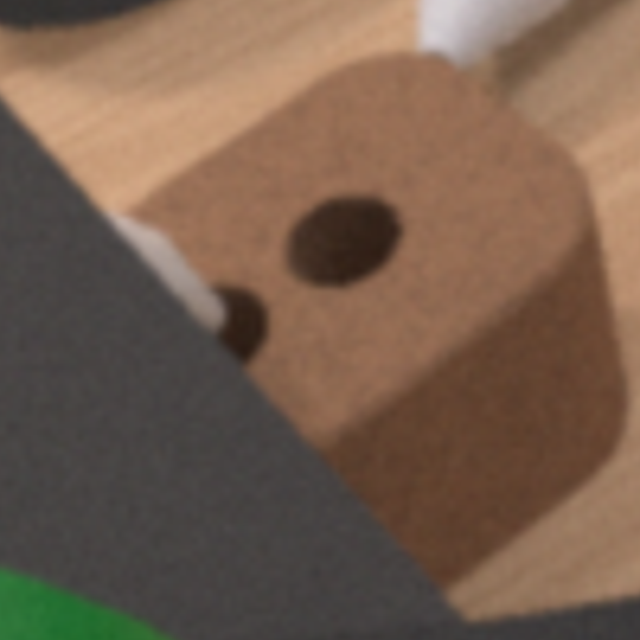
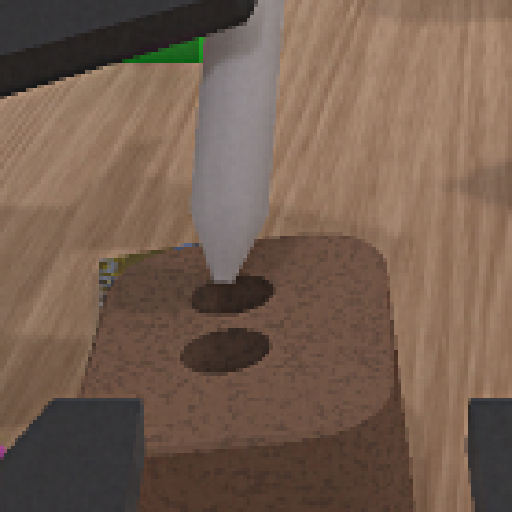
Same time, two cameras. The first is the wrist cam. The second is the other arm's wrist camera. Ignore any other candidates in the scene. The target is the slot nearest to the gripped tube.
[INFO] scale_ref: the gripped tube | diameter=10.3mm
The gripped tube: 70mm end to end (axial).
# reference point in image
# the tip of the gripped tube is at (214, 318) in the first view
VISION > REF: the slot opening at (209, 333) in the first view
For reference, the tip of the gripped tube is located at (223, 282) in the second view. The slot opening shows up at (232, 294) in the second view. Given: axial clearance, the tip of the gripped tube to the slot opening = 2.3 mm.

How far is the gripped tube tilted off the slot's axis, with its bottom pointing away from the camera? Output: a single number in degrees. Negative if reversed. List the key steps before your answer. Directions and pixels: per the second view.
If it were straight, the gripped tube would be seen about 64° from end-on
It's seen about 96° from end-on
Its top leans 96 - 64 = 32° away from the camera, so its bottom points towards the camera
Answer: -32
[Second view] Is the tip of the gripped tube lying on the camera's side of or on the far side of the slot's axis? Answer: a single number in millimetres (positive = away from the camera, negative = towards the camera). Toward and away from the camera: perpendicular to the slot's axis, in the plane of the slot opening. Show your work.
The second view: bottom at (223, 282), slot at (232, 294)
The first view: bottom at (214, 318), slot at (209, 333)
Let g be the gap along the axis, d the offset away from the second view's camera, and s the offset to the right in the second view
s ≈ -0.9 mm
In the second view it looks 1.7 mm out along the axis: 0.89 g + 0.45 d = 1.7
In the first view it looks 0.9 mm across the axis (right is positive): -0.94 d - 0.34 s = 0.9
Solving: g = 2.2 mm, d = -0.6 mm
Answer: -0.6
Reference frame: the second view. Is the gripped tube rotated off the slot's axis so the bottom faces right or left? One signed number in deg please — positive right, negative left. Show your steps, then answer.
Bottom at (223, 282)
30 mm back along its center line: (241, 57)
If it were straight, that would be at (187, 65)
The difference has a component of 56.2 px right
At about 7.87 px/mm, that's 56.2 / 7.87 = 7.1 mm
Its top leans asin(7.1 / 30) = 14° that way, so its bottom points left
Answer: -14
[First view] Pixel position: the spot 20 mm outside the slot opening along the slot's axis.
(142, 185)
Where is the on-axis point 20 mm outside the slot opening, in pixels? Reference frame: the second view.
(209, 154)
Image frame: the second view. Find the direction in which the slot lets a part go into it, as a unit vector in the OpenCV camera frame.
[0.13, 0.91, 0.39]
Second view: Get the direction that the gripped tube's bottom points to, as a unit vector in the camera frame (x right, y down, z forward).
[-0.07, 0.98, -0.17]
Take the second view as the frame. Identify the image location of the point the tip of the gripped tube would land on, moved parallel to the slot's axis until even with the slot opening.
(225, 298)
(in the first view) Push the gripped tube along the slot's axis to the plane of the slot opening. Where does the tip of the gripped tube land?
(221, 333)
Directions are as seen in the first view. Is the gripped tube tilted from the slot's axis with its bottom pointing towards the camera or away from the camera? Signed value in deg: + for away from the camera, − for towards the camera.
-3
